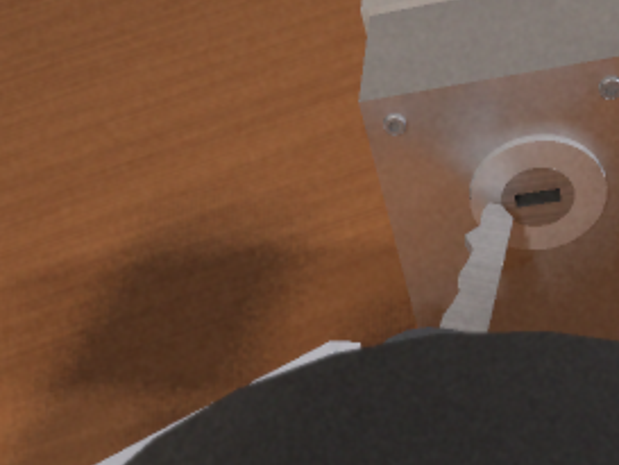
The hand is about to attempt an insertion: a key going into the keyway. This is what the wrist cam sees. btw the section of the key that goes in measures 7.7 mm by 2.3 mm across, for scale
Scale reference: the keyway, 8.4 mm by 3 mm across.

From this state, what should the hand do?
Tilt the key's back end 13° right and 4° closer to the camera, pivoting on its leading end. Twist it 14° counterclockwise, as seen from its back end. Move the key 8.2 mm right. Then guide it straight in.
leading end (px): (494, 208)
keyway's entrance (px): (537, 197)
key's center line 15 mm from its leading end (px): (480, 264)
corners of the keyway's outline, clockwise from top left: (514, 194), (559, 188), (561, 201), (516, 207)
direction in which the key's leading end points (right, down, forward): [0.28, -0.70, 0.65]
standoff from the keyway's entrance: 1.6 mm
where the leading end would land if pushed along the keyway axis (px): (494, 203)
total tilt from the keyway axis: 14°
